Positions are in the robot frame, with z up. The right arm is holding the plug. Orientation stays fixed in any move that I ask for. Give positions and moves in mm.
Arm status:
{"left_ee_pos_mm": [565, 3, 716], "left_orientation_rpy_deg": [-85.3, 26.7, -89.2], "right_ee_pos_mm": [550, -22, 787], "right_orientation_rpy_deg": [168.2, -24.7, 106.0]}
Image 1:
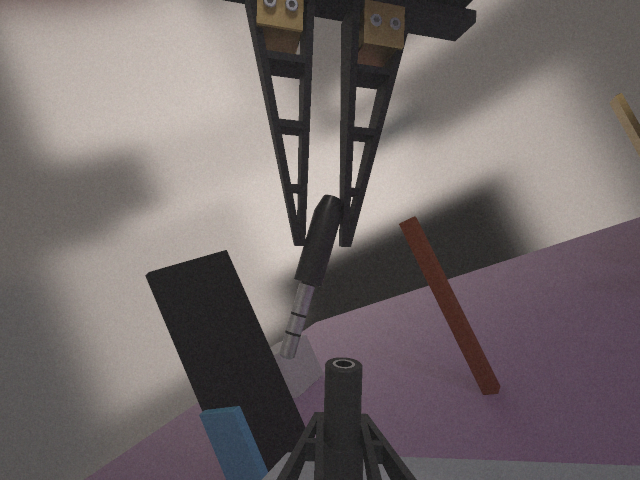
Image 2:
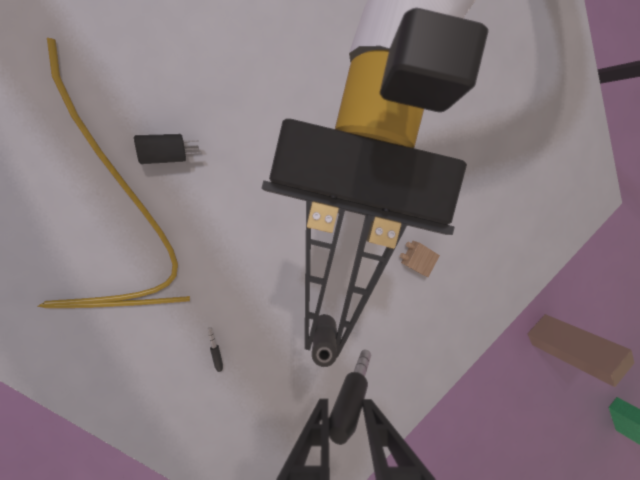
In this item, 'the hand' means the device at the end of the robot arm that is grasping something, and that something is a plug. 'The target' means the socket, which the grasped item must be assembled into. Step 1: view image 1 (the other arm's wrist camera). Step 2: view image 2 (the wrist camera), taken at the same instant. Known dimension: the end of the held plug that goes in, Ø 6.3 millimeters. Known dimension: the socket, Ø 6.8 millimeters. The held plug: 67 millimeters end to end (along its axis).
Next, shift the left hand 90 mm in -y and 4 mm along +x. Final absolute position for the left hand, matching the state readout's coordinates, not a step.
[569, -87, 716]
